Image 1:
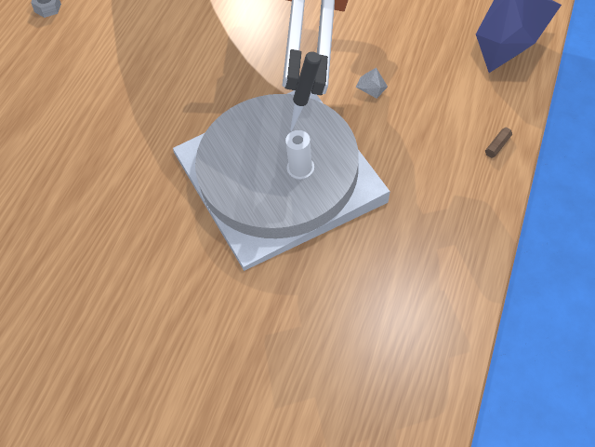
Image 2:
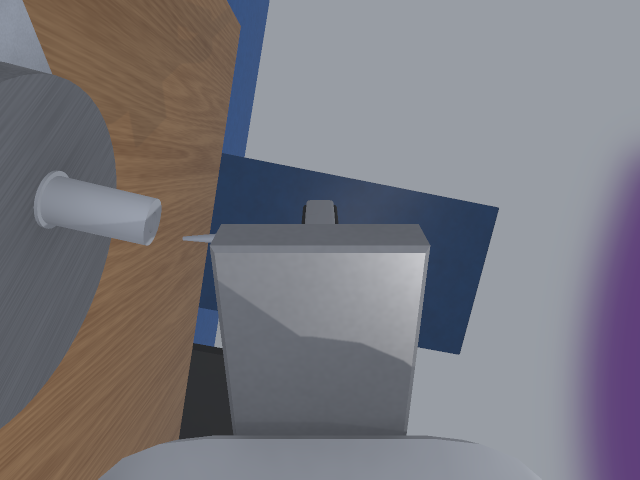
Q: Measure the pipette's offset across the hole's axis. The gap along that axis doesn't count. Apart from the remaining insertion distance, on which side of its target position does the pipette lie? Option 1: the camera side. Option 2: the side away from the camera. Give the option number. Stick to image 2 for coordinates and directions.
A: 2

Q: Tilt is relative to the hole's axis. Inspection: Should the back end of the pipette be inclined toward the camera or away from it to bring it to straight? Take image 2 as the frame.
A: The back end should be inclined 7° away from the camera.

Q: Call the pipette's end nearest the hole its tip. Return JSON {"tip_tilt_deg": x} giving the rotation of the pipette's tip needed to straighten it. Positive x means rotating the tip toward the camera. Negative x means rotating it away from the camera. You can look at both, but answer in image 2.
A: {"tip_tilt_deg": 7}

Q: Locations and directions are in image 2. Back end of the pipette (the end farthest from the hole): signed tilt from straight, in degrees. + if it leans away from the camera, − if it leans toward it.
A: -7°

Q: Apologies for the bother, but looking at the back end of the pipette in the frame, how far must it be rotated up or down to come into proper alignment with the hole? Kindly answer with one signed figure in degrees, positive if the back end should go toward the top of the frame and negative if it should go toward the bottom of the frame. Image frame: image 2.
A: -13°

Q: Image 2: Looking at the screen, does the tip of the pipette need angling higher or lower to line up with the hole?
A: Higher

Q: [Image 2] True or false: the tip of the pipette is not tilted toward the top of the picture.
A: True

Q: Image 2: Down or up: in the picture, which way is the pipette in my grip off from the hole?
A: down
